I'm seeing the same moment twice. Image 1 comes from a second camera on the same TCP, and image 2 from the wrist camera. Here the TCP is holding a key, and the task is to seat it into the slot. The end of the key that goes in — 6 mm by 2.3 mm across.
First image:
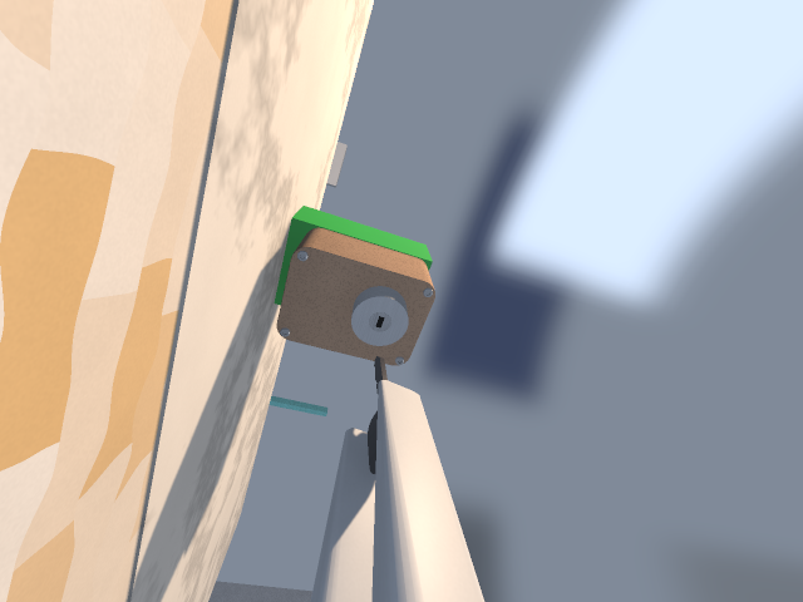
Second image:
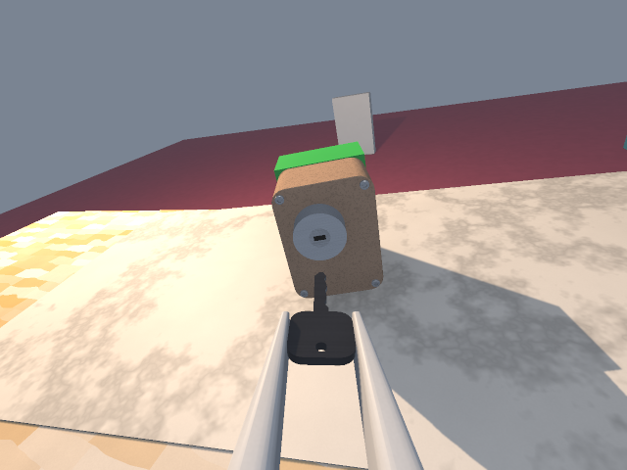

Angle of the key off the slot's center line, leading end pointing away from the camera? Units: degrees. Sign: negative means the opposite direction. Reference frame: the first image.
-1

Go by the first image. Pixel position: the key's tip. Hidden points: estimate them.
(378, 358)

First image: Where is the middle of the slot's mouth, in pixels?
(380, 322)

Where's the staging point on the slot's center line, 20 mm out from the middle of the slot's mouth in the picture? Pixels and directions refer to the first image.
(380, 343)

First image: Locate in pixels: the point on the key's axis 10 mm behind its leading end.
(380, 373)

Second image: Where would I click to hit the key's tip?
(321, 274)

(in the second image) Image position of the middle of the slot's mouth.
(319, 237)

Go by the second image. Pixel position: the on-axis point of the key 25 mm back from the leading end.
(321, 307)

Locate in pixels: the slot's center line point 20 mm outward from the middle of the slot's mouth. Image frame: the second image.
(320, 257)

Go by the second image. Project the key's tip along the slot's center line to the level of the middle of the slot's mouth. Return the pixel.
(319, 239)

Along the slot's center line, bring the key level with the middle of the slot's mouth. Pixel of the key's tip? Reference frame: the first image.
(378, 321)
